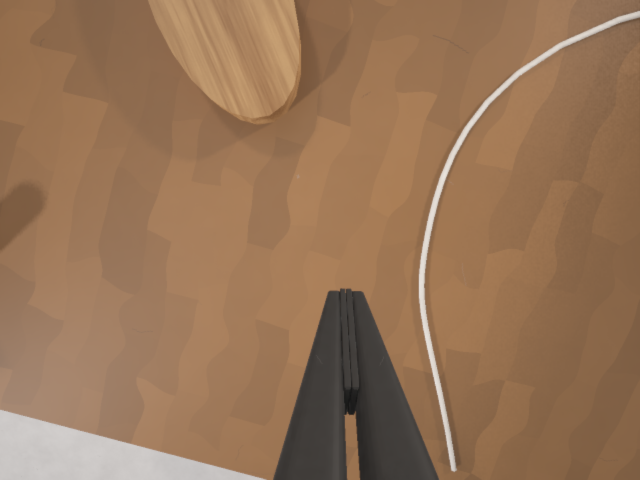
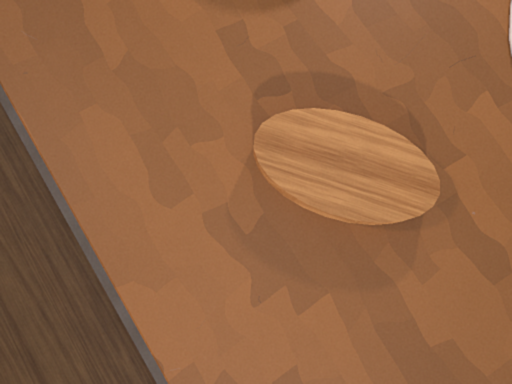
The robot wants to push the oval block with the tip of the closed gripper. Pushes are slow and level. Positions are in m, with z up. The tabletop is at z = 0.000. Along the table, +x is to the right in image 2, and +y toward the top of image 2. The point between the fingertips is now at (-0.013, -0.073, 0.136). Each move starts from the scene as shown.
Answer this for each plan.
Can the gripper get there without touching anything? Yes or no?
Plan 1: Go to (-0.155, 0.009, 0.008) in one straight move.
No
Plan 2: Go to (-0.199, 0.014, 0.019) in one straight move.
No
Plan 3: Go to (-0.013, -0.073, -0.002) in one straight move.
No
